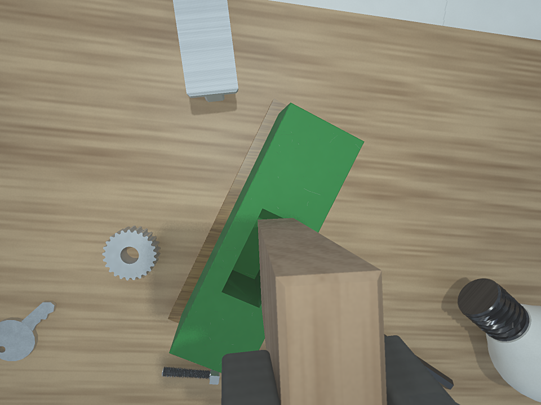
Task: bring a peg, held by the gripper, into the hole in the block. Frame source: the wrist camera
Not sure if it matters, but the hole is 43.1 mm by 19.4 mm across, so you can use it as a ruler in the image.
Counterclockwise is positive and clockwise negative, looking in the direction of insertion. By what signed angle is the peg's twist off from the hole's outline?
+28°

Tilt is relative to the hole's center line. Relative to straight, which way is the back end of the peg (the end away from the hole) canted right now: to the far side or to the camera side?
Camera side

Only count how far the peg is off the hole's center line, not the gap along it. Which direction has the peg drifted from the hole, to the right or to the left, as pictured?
It has drifted to the right.

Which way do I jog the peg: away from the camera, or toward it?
toward

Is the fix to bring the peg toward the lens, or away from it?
Toward the lens, 2.5 mm.

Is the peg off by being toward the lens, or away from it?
Away from the lens, 2.5 mm.
